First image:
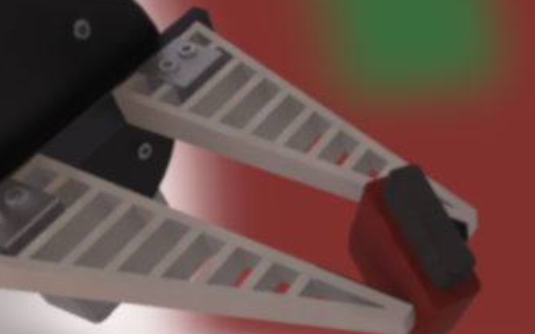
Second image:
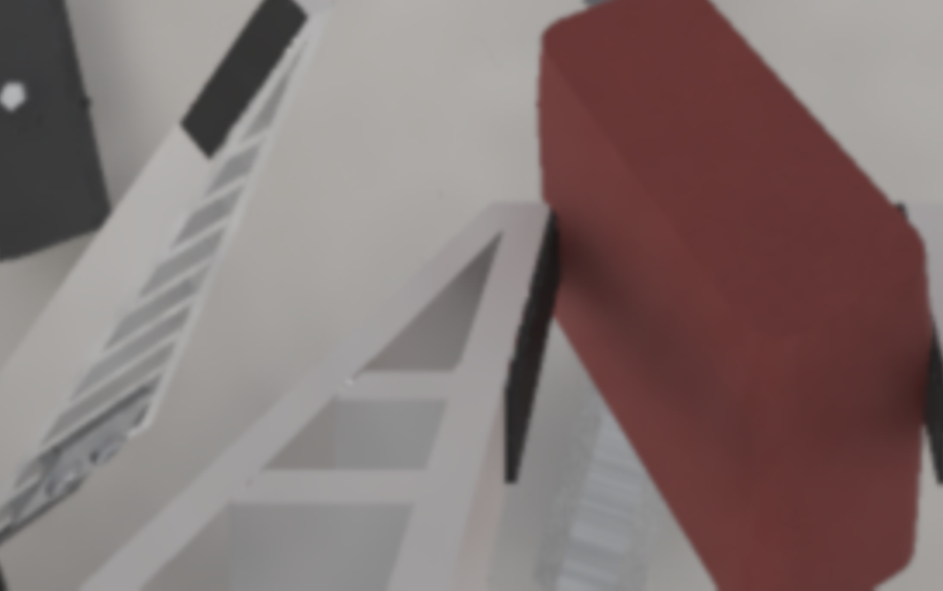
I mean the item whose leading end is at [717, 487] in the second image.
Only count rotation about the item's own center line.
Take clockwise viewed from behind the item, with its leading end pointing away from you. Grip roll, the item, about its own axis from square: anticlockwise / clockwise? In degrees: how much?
anticlockwise, 31°
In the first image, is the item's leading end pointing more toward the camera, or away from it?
toward
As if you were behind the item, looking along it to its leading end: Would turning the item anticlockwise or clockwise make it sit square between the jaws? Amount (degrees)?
clockwise, 31°
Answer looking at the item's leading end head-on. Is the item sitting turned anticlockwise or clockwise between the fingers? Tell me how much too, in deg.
clockwise, 31°
